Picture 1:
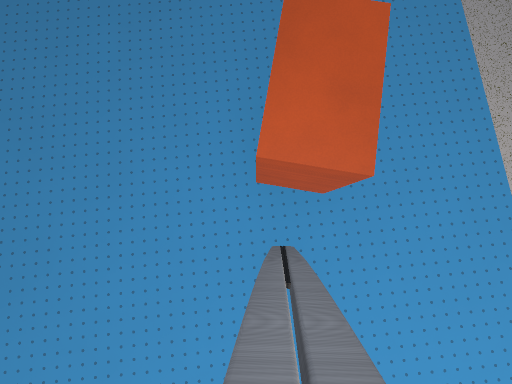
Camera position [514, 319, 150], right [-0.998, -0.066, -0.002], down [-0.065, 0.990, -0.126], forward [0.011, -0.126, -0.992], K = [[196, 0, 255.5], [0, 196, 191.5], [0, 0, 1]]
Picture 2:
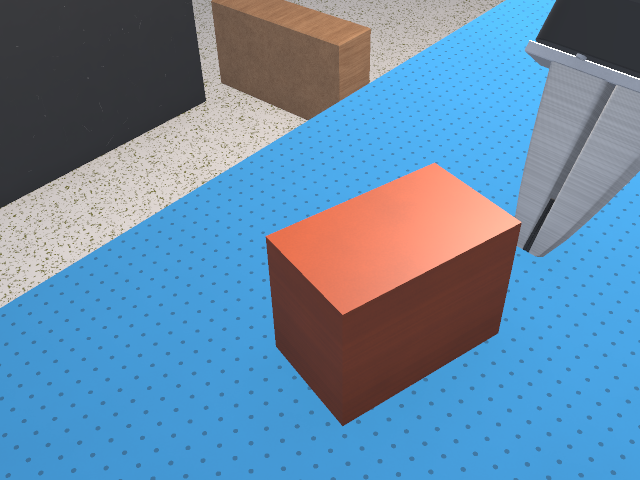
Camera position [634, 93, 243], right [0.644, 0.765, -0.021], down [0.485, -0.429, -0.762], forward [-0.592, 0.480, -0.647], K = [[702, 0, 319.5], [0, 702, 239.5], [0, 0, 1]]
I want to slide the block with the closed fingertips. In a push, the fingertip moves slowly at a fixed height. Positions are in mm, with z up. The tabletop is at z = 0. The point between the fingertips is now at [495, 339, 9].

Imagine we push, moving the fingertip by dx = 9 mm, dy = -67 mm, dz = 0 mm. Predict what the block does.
It slides, and turns clockwise by about 10° (seen from above).

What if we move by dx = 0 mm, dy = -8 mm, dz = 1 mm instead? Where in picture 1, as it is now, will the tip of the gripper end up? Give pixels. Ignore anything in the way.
[283, 236]
